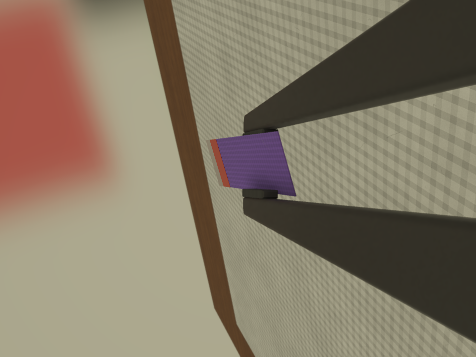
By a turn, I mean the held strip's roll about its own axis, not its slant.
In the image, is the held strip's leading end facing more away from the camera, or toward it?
away
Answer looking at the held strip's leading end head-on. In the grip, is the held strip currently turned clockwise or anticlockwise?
clockwise
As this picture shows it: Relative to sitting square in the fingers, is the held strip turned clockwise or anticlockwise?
anticlockwise
